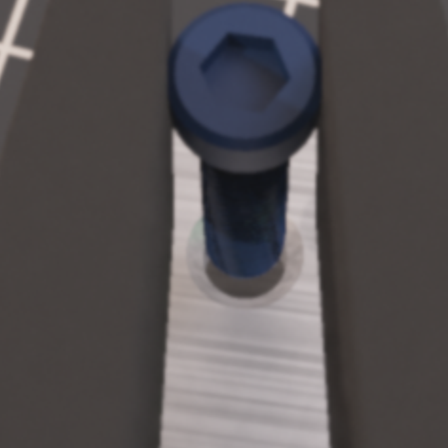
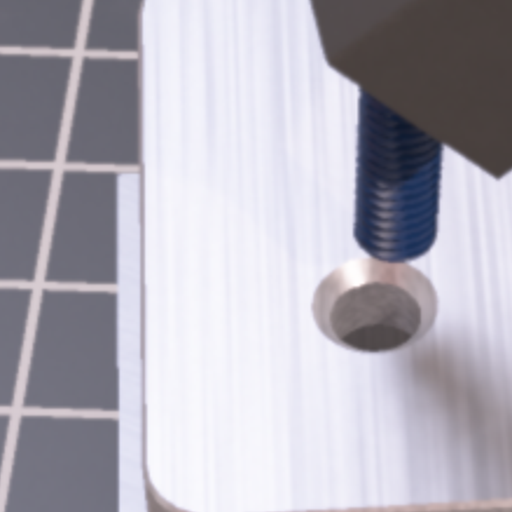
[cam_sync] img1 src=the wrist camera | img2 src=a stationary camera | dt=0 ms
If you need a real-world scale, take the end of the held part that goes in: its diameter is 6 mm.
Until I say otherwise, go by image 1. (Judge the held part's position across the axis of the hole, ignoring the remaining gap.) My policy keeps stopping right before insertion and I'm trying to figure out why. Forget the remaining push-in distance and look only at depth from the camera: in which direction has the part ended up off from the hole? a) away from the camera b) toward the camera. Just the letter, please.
b
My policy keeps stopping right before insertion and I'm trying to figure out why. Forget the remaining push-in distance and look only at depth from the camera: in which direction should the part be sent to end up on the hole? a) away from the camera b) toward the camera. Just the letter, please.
a
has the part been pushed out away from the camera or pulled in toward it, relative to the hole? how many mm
pulled in toward the camera, 2 mm
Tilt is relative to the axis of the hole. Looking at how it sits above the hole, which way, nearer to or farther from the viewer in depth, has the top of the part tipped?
Toward the viewer
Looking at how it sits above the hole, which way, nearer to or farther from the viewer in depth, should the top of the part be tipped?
Away from the viewer
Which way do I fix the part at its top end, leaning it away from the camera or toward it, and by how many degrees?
Away from the camera, 3°
